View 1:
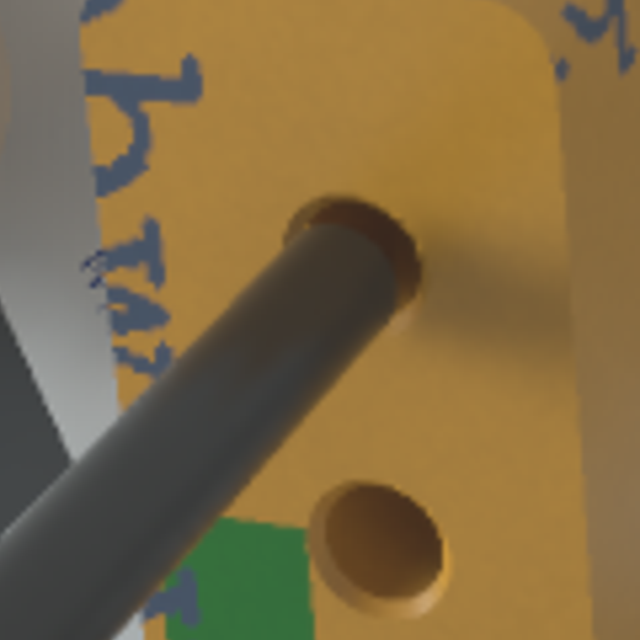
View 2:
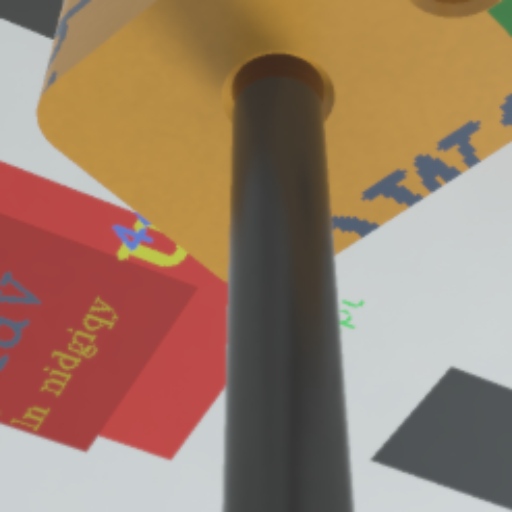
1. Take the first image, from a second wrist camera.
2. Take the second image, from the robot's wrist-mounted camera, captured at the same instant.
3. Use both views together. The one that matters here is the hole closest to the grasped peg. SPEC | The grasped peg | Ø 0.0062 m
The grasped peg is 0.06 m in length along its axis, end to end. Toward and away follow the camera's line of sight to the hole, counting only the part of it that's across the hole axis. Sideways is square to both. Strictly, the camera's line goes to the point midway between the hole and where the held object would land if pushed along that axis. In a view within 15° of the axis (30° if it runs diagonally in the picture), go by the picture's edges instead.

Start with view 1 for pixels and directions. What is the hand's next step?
It's lined up and straight, so slide it straight in.

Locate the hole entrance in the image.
(354, 267)

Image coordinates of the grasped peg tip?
(339, 282)

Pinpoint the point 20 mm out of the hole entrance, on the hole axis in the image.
(155, 483)

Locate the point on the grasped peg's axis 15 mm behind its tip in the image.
(191, 443)

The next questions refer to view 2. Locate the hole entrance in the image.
(278, 97)

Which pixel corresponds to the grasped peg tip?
(277, 113)

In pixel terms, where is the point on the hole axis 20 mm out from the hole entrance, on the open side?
(283, 322)

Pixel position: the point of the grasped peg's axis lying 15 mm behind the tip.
(282, 278)

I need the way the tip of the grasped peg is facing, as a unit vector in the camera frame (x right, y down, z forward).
[0.02, -0.50, 0.87]

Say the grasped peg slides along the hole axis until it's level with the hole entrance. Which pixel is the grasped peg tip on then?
(277, 97)

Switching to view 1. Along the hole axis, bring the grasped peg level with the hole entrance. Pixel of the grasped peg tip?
(354, 266)
